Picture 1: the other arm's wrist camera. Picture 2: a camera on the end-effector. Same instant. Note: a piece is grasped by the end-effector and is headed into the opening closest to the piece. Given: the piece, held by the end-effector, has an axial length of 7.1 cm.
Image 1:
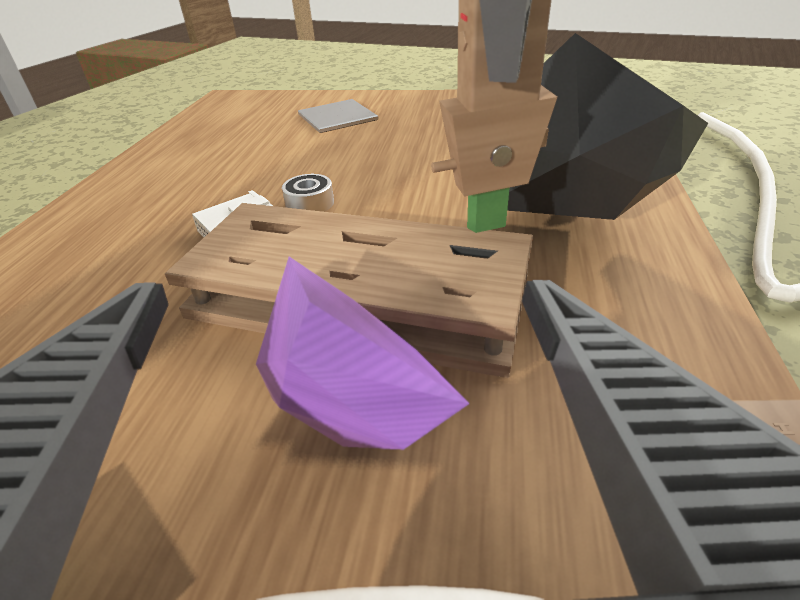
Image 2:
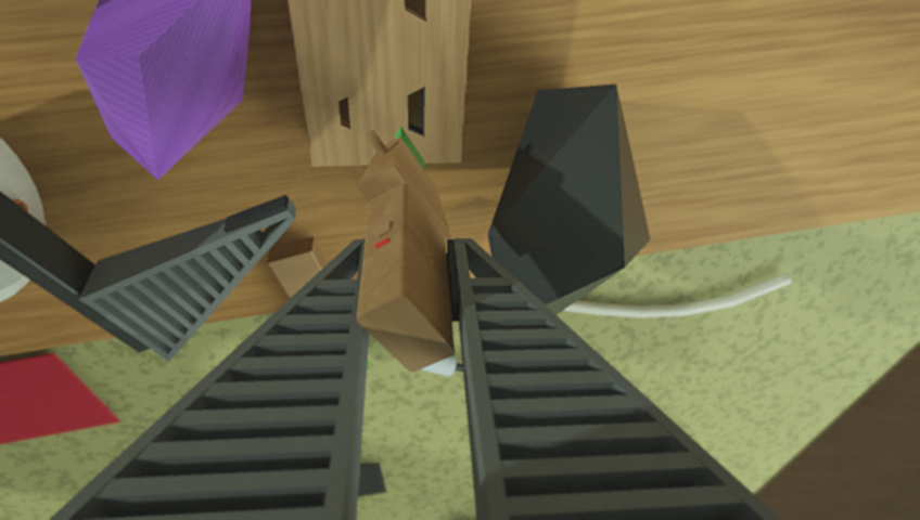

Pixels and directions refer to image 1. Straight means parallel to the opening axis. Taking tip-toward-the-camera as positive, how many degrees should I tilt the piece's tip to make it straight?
4 degrees

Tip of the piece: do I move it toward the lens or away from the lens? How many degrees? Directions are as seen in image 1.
Toward the lens, 4°

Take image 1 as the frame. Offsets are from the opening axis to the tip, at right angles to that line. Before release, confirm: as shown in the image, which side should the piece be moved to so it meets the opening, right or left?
Left

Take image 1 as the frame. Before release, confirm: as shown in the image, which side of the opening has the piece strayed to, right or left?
Right

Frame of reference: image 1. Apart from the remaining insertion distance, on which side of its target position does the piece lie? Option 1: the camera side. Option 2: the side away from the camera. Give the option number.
1

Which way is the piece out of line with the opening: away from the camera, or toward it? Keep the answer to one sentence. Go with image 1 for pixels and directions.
It is out of line toward the camera.

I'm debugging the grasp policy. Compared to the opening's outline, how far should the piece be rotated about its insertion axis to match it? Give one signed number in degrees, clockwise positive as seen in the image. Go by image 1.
32°

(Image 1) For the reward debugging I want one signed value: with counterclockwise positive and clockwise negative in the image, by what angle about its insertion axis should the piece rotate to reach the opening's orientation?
-32°

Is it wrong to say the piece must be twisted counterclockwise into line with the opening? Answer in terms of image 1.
Yes
